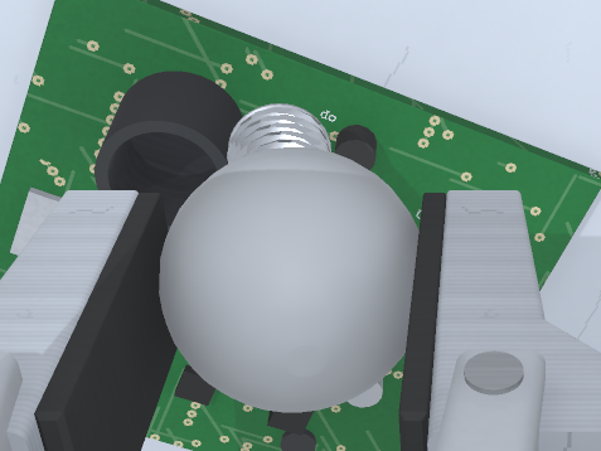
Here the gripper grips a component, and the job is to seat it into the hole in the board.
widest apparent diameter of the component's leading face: 100 px
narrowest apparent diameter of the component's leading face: 86 px
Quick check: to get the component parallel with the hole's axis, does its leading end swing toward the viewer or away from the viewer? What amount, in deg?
toward, 3.0°
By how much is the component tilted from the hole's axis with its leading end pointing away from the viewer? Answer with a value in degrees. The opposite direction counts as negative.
3.0
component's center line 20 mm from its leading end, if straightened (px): (260, 241)
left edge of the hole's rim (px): (108, 165)
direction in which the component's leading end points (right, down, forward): [-0.21, -0.54, 0.81]
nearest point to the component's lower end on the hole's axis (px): (162, 184)
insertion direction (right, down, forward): [-0.06, -0.55, 0.83]
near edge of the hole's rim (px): (174, 134)
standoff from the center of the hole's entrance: 1 mm
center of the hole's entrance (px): (164, 180)
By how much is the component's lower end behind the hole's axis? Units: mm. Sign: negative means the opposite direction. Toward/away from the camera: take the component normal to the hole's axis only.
-9
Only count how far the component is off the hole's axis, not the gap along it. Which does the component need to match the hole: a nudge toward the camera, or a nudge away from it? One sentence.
It needs a nudge away from the camera.
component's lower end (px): (278, 146)
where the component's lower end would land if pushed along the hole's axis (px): (279, 142)
